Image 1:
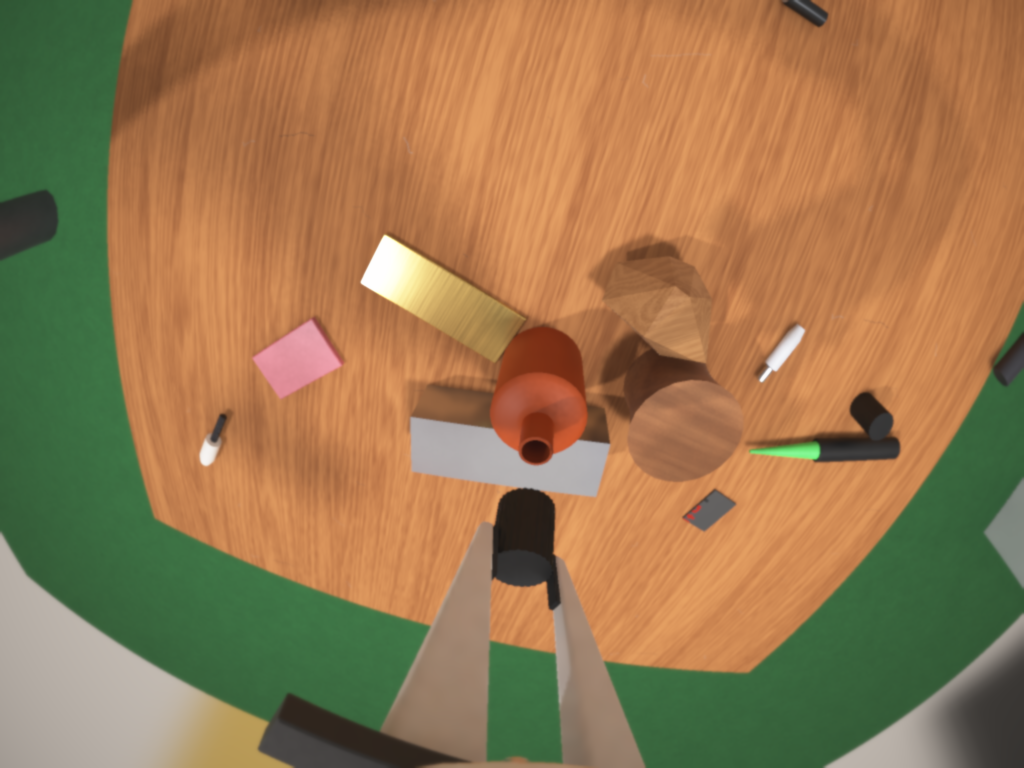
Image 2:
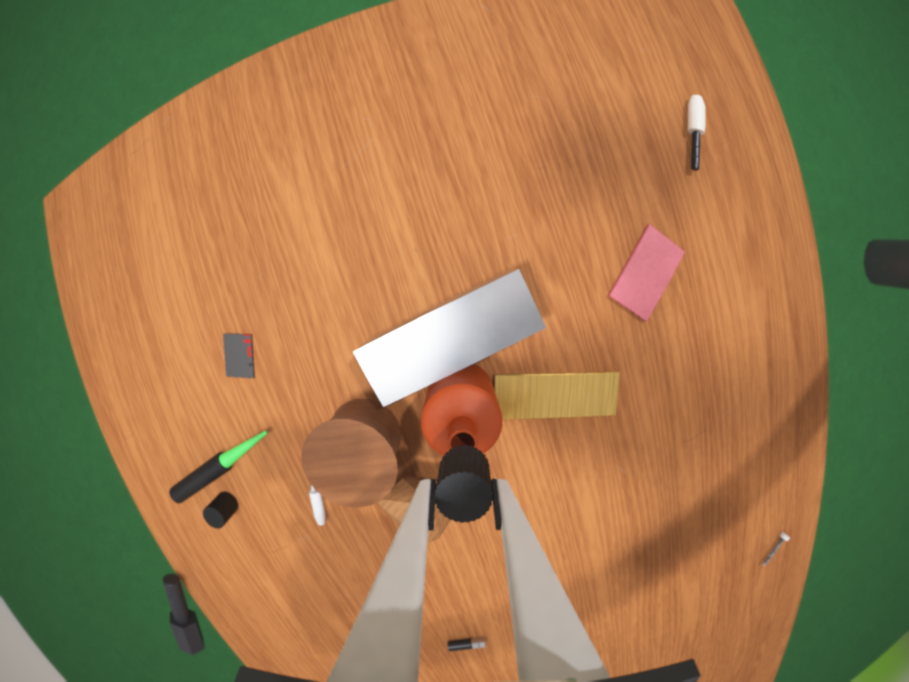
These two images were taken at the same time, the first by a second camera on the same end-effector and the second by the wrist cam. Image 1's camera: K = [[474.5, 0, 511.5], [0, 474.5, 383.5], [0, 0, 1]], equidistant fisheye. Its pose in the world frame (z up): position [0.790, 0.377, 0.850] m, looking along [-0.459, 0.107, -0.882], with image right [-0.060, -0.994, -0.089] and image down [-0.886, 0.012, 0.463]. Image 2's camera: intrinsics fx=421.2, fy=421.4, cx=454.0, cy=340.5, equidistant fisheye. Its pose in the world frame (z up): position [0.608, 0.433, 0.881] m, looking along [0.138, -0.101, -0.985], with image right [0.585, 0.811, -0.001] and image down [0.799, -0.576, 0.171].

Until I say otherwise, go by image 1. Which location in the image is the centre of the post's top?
(535, 451)
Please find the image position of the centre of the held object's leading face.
(526, 508)
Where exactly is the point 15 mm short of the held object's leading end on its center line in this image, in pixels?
(523, 540)
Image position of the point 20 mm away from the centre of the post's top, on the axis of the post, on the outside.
(533, 483)
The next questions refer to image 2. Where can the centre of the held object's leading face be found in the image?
(464, 468)
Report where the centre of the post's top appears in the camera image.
(462, 443)
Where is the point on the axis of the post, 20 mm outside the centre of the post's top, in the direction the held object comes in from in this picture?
(463, 461)
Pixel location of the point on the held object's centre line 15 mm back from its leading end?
(464, 483)
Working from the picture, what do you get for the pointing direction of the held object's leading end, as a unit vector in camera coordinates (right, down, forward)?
[0.03, -0.10, 0.99]
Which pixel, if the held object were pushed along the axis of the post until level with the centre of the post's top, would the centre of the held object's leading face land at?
(463, 438)
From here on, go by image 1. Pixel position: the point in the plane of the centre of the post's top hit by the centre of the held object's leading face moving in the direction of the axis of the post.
(531, 456)
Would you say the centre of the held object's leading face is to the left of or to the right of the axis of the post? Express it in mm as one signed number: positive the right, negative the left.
-1.5
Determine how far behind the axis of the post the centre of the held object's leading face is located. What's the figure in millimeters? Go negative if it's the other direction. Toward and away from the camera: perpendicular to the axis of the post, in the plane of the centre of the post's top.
2.3
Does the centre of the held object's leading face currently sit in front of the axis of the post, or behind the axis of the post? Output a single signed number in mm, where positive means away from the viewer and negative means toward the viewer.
2.3
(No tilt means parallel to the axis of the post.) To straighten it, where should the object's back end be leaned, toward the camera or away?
It should be leaned toward the camera.
